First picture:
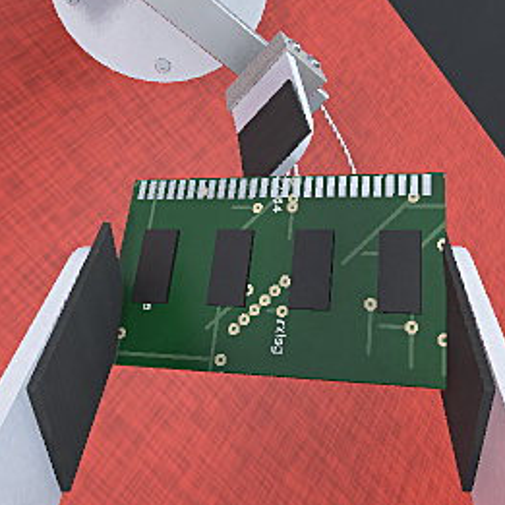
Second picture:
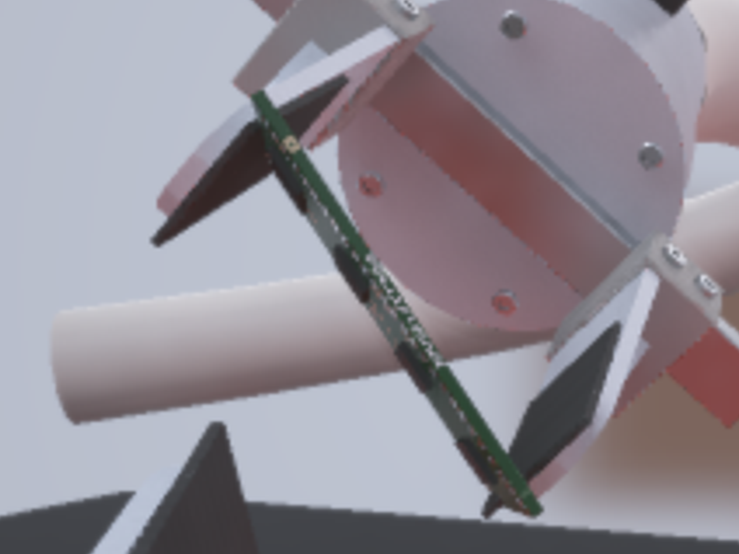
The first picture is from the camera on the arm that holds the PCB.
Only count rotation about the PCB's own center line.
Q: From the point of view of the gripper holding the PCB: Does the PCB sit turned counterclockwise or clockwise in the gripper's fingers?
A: counterclockwise
